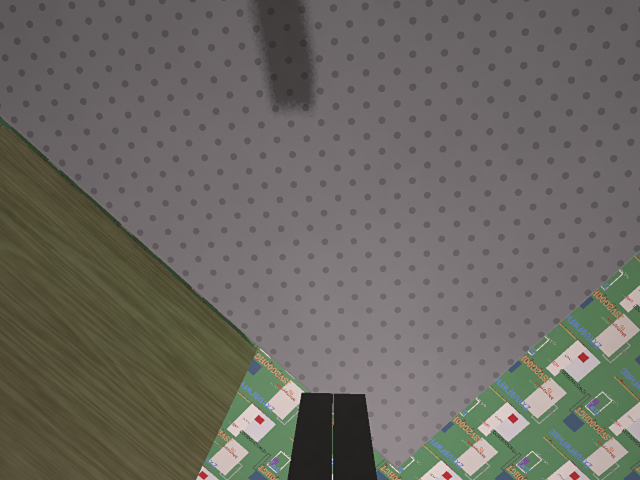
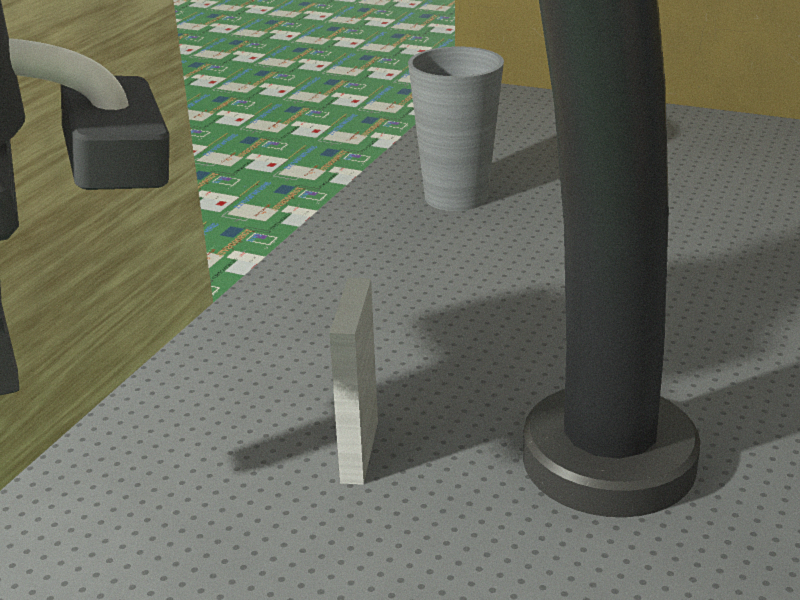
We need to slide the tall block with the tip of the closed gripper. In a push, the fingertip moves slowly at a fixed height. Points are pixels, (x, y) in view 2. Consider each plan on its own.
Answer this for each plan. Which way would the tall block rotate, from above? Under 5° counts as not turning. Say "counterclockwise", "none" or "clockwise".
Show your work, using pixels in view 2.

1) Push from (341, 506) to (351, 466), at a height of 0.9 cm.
Center of mass: (355, 381)
The line of the push goes through the center of mass.
That leaves almost no lever to turn it.
Answer: none

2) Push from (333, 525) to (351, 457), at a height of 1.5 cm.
Center of mass: (355, 381)
The line of the push goes through the center of mass.
That leaves almost no lever to turn it.
Answer: none
